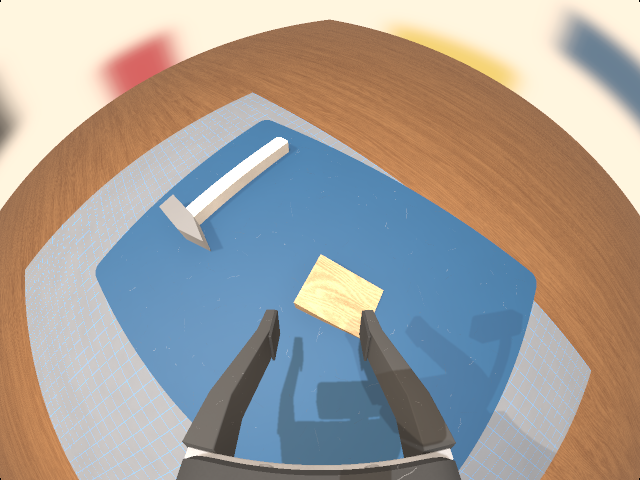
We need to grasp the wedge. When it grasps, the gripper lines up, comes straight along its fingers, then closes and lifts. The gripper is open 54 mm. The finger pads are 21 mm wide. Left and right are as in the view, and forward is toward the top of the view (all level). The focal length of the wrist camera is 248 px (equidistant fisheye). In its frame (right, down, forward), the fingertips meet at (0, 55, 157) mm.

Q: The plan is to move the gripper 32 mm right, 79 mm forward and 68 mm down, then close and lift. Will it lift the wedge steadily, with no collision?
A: No.

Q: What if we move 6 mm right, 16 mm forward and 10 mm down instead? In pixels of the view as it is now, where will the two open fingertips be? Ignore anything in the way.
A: (290, 303) and (364, 303)

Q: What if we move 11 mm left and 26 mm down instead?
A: (270, 327) and (341, 328)
